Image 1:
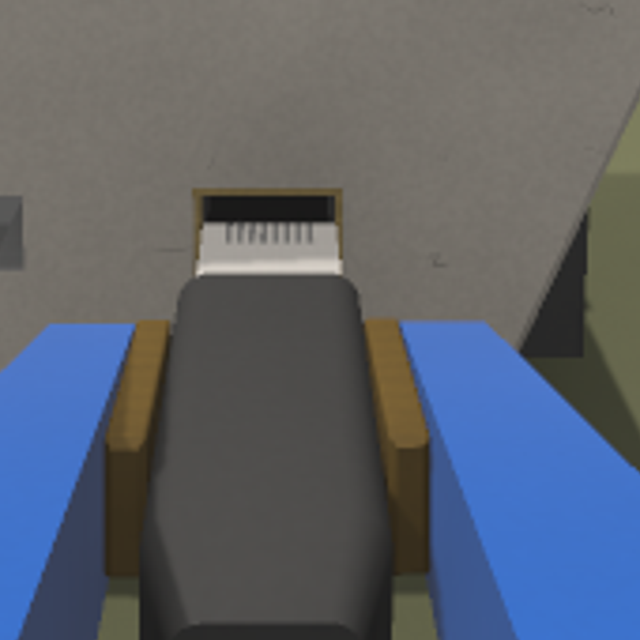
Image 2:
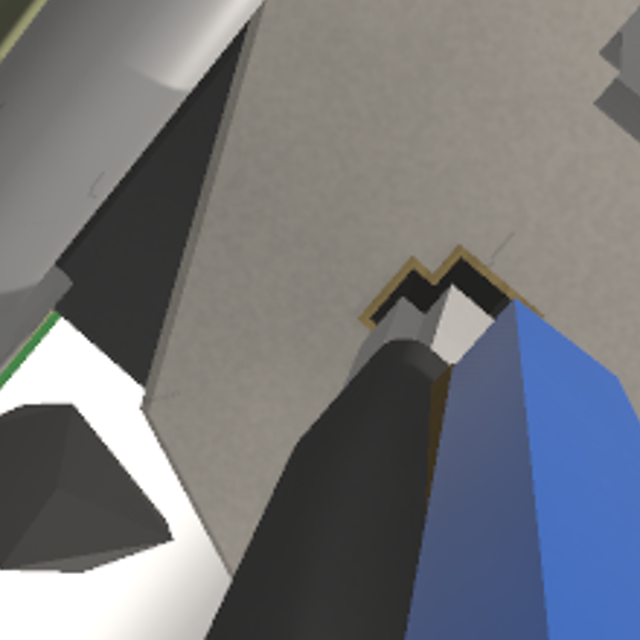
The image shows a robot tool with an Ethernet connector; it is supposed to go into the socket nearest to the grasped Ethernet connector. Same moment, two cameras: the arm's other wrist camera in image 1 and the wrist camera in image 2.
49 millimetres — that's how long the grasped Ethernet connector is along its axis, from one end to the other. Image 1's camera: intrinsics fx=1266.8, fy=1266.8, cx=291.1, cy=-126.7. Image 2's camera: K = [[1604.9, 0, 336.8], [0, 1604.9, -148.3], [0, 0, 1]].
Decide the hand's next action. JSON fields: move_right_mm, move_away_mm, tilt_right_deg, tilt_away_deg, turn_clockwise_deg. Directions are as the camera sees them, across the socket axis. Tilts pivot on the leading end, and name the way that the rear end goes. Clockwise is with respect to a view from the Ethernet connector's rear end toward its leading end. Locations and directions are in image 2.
{"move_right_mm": 0.2, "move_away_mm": -0.1, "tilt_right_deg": 0, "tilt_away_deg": 0, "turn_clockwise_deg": 0}
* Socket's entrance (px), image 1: (267, 232)
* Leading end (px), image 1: (269, 257)
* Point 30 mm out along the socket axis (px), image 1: (267, 423)
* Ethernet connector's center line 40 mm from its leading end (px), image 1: (266, 577)
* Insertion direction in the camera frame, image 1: [-0.02, -0.16, 0.99]
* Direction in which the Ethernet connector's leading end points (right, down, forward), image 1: [-0.01, -0.16, 0.99]
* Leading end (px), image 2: (438, 365)
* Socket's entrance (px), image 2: (447, 341)
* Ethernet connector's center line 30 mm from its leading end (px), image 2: (375, 570)
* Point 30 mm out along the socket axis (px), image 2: (389, 530)
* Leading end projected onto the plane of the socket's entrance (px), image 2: (445, 341)
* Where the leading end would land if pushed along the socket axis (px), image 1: (269, 234)
